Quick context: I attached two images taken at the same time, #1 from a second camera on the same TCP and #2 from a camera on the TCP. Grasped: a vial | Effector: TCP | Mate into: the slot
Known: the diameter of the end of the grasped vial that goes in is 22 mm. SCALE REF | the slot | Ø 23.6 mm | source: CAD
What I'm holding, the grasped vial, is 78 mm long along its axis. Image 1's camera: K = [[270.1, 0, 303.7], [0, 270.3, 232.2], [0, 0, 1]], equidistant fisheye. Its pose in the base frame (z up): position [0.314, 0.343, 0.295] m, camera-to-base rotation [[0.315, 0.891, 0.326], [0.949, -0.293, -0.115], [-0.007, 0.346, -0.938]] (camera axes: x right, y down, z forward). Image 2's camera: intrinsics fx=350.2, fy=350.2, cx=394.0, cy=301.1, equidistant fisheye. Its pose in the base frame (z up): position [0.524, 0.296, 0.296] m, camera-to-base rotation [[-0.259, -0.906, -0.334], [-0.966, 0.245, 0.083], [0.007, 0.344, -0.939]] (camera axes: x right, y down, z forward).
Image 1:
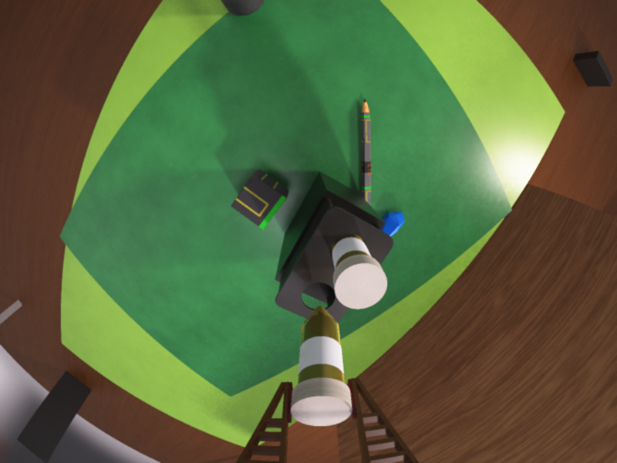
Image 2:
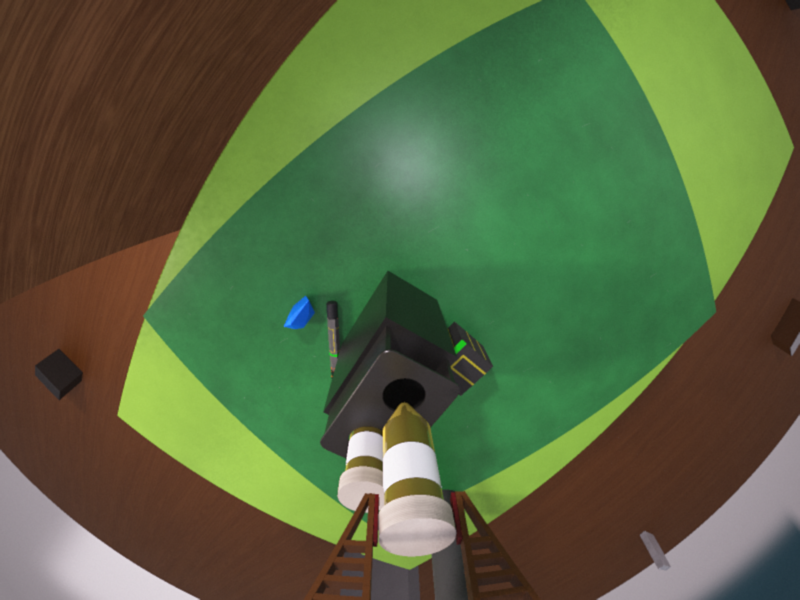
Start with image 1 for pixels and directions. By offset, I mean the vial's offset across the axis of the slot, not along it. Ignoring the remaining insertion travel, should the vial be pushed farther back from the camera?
No.

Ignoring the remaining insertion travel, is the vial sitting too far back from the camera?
Yes.

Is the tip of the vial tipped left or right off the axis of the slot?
Right

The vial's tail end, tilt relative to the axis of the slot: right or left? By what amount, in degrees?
Left, 2°

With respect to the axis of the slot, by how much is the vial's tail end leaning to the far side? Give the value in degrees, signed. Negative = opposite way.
0
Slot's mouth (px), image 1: [318, 297]
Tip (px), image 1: [319, 309]
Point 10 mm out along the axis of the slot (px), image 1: [319, 305]
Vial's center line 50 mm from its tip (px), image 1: [320, 366]
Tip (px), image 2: [404, 407]
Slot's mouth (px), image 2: [404, 396]
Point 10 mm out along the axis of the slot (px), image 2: [404, 407]
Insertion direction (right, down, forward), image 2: [-0.01, -0.34, 0.94]
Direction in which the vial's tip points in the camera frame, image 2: [-0.04, -0.34, 0.94]
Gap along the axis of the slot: 12 mm
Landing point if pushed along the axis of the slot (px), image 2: [403, 393]
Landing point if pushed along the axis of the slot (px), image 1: [319, 299]
